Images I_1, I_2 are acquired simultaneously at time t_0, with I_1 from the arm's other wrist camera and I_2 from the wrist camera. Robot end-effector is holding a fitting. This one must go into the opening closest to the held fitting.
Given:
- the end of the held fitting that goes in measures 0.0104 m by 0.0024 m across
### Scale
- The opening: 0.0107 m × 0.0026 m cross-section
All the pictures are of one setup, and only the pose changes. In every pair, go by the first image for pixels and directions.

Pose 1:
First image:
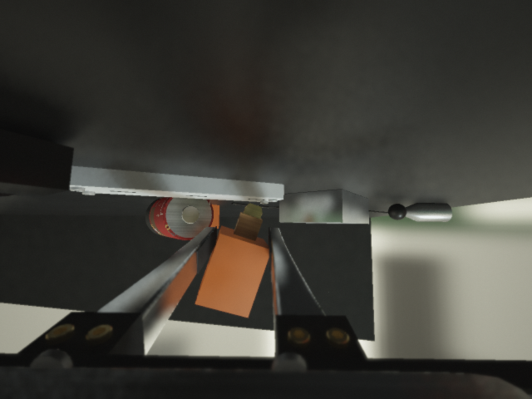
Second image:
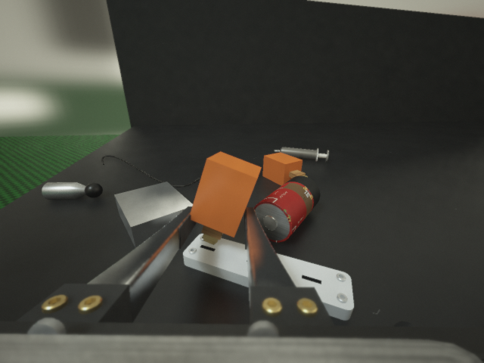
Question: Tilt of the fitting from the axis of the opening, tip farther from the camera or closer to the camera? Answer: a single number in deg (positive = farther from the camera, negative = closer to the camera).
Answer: -6
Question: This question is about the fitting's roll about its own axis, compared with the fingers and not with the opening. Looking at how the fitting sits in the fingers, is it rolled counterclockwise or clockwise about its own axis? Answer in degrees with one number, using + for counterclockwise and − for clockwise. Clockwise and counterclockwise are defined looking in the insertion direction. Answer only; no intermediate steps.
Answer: -10
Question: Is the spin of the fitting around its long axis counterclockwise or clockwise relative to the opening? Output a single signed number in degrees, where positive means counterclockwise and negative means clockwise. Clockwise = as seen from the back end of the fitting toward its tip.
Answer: 10
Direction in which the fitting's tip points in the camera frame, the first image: [0.33, -0.94, 0.02]

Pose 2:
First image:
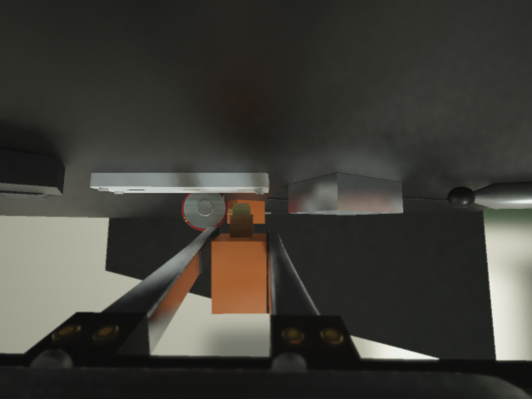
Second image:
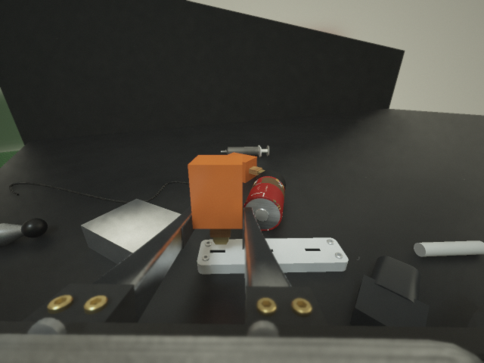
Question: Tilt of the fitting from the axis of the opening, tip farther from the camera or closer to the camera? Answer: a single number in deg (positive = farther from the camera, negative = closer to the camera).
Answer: -6
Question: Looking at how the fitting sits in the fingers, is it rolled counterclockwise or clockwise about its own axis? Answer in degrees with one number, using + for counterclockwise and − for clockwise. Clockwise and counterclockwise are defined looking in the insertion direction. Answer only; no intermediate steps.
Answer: 0
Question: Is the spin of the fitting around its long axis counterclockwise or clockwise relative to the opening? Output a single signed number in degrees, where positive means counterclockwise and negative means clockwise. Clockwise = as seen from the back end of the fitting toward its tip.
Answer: -2
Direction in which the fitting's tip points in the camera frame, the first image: [0.00, -1.00, 0.00]

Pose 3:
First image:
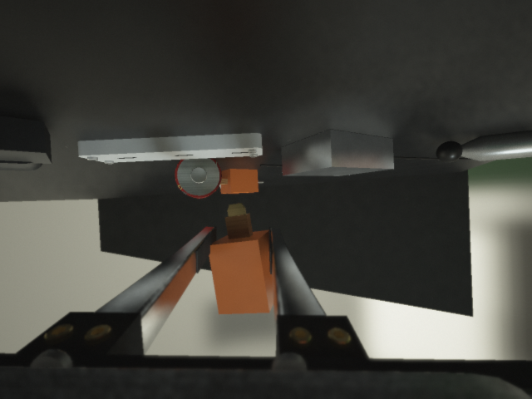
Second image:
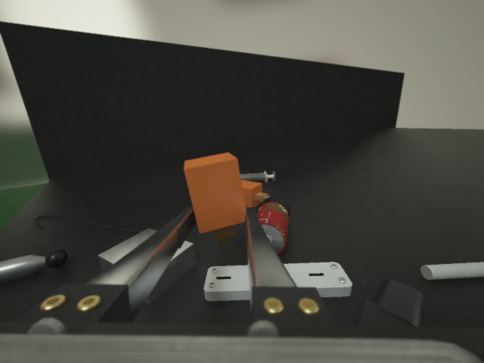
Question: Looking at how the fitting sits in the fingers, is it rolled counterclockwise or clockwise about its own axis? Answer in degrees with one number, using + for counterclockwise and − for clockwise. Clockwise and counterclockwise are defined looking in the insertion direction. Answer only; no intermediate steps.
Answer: 14
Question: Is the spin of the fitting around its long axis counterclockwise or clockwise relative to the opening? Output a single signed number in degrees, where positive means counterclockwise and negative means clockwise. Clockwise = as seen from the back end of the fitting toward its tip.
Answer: 14
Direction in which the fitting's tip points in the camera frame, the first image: [-0.16, -0.99, -0.02]
